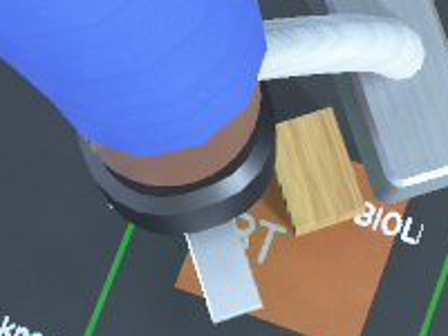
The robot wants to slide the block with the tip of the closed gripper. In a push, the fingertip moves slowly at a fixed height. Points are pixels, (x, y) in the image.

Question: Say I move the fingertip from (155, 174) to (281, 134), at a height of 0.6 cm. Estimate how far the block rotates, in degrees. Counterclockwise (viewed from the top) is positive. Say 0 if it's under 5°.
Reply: -20
